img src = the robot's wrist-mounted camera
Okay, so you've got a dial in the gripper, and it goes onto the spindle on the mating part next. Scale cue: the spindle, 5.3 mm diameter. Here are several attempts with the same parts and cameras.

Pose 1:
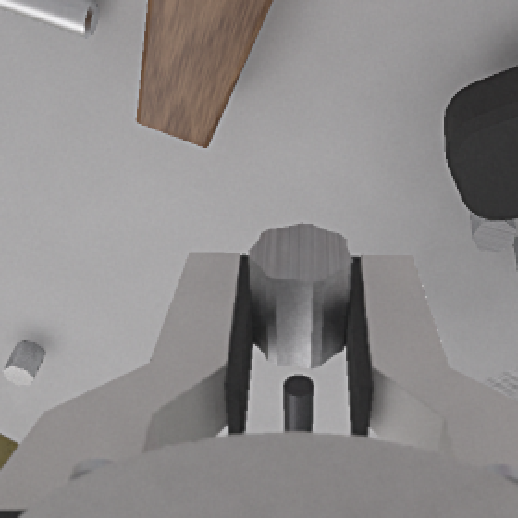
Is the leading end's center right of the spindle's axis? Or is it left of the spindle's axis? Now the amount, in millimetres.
0.0 mm
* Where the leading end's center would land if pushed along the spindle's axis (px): x=298, y=385
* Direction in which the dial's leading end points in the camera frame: [-0.01, 0.78, 0.62]
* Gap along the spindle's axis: 11.0 mm

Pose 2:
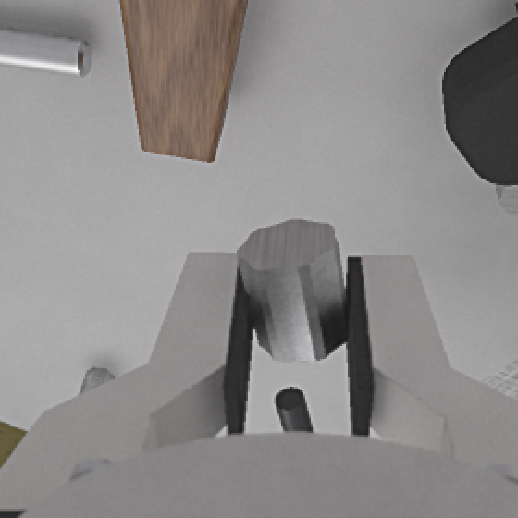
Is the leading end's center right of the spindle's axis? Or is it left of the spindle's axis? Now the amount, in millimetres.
Right, 5.4 mm
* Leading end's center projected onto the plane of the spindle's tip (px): x=319, y=391
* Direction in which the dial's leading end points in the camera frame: [0.16, 0.83, 0.54]
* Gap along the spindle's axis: 13.6 mm
